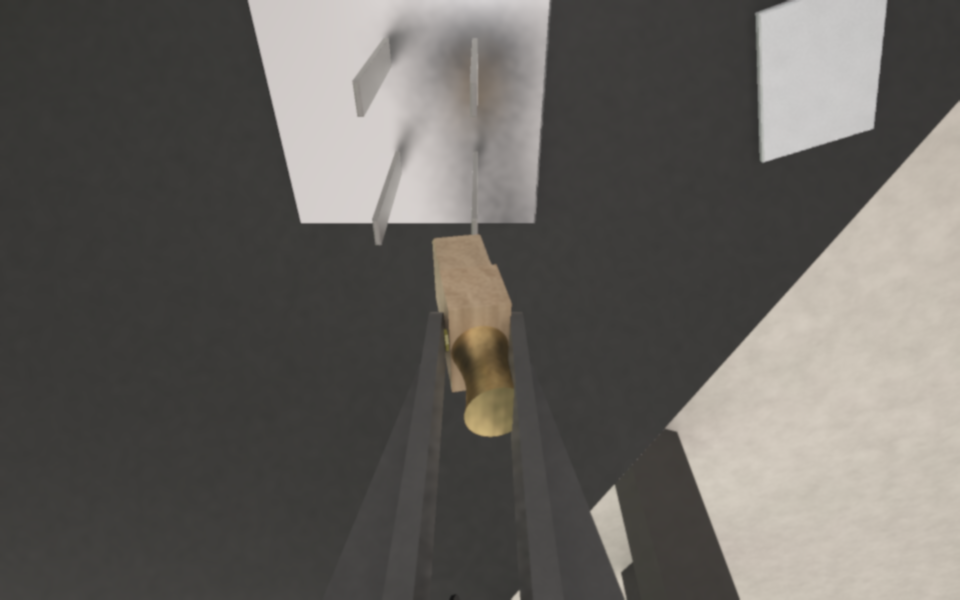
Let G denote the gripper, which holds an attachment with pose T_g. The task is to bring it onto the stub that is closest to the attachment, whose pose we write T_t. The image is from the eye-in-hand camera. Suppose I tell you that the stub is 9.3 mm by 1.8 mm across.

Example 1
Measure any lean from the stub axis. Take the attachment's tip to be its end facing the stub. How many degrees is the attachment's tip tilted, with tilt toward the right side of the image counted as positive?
-10°
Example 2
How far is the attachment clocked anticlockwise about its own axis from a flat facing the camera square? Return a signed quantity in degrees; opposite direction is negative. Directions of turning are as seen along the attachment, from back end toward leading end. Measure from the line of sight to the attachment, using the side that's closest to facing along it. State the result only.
-11
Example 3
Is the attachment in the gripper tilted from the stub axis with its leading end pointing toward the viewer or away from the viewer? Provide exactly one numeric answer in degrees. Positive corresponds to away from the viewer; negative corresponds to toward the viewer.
1
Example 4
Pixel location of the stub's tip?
[474, 232]
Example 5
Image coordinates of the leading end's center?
[457, 268]
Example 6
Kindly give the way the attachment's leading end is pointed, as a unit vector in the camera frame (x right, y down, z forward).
[-0.18, -0.59, 0.79]
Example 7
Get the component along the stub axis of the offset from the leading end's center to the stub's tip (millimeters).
18.9 mm
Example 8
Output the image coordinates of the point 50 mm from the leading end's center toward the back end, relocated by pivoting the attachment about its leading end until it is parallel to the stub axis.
[449, 406]
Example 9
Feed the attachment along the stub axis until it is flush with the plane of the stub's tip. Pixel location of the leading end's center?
[459, 233]
